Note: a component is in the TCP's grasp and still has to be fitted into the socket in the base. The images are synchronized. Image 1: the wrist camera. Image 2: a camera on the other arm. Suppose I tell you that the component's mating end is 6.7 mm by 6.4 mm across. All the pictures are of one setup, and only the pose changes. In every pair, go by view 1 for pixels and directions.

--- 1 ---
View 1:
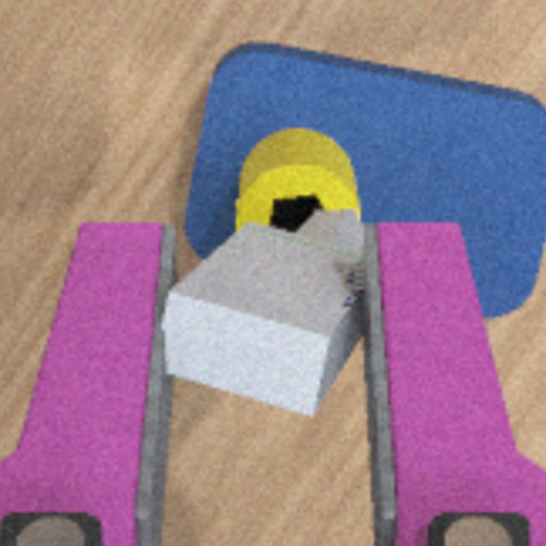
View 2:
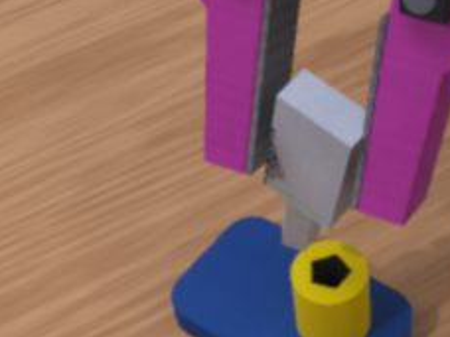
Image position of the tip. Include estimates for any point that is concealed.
(339, 236)
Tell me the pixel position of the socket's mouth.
(298, 225)
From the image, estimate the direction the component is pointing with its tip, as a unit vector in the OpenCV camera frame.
[0.23, -0.03, 0.97]

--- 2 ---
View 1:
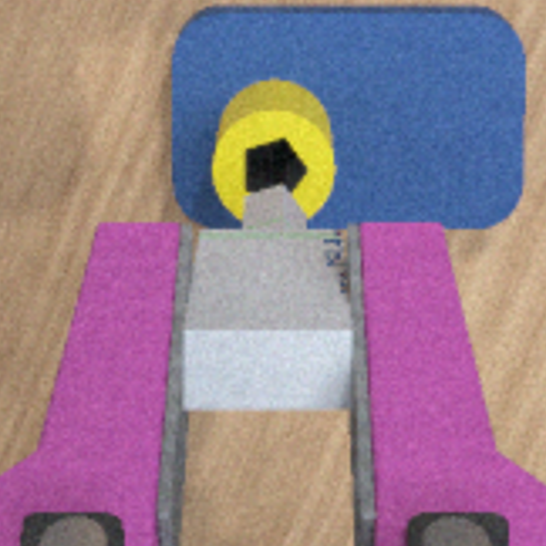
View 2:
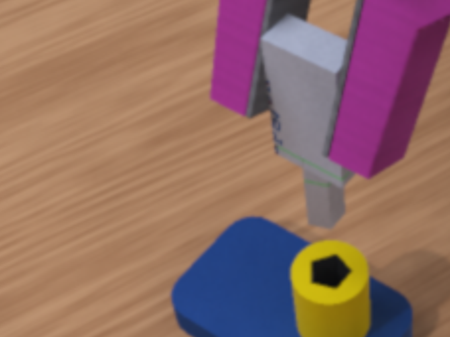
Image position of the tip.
(272, 214)
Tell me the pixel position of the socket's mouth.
(273, 170)
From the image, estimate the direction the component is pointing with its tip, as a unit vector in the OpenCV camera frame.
[0.00, -0.12, 0.99]

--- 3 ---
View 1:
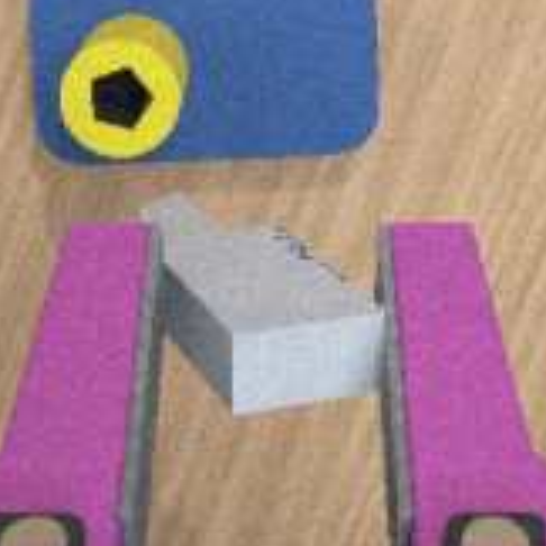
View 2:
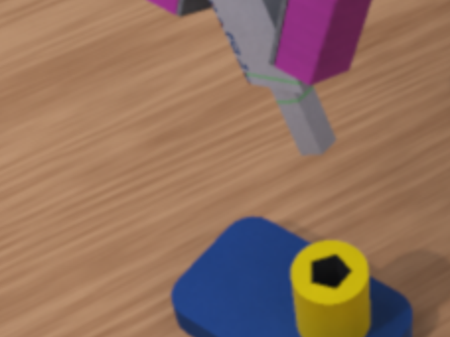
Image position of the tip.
(167, 222)
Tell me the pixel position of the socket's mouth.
(120, 98)
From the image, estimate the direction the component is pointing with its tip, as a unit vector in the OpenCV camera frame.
[-0.36, -0.10, 0.93]
